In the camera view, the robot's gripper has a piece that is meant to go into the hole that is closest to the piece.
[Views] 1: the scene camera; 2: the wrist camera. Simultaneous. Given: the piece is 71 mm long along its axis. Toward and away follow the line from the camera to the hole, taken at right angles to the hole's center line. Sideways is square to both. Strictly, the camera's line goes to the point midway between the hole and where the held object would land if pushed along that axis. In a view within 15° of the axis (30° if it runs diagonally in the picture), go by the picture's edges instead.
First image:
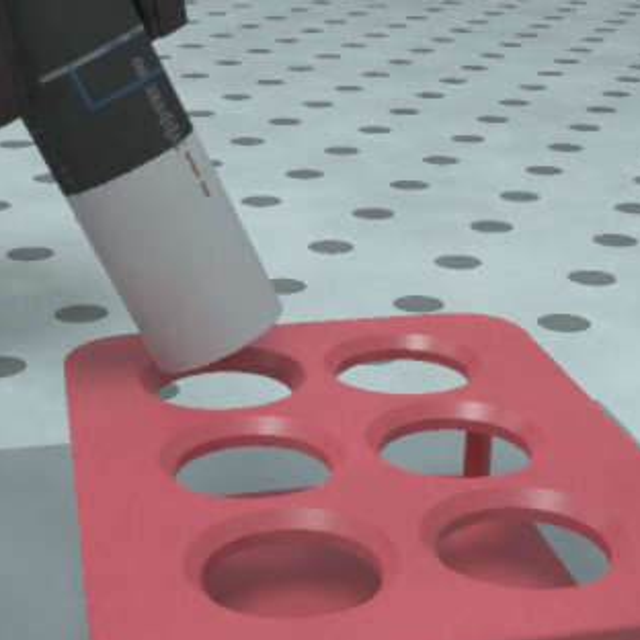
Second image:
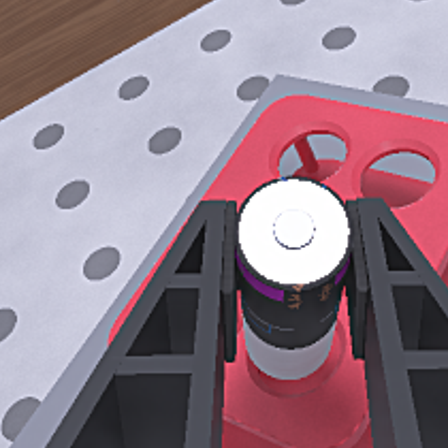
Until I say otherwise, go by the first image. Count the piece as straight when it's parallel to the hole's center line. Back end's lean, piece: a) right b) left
b

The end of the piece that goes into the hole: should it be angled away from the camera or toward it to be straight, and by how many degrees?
Away from the camera, 3°
